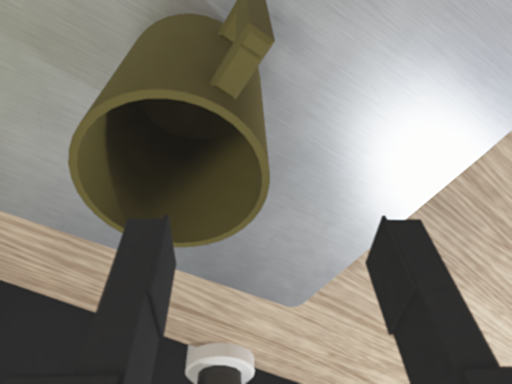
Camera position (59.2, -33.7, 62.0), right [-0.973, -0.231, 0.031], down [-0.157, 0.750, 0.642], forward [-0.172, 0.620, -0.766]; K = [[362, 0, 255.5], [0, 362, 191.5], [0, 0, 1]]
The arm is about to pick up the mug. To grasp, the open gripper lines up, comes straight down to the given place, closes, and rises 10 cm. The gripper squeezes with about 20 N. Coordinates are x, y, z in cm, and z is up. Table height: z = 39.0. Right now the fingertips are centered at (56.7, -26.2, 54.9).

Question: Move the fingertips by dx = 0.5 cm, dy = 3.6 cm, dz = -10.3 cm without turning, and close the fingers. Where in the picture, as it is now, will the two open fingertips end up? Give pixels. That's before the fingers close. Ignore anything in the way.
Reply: (184, 144) and (287, 145)

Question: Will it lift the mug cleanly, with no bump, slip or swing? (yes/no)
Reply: yes

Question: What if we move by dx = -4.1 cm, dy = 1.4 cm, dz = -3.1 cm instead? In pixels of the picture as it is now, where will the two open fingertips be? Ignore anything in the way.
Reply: (285, 220) and (429, 220)

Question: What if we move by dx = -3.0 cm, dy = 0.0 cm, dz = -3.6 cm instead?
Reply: (267, 180) and (418, 181)

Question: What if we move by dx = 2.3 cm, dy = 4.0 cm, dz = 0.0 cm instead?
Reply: (96, 308) and (264, 307)

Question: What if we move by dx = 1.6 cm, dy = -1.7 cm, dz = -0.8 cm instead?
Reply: (122, 169) and (337, 170)
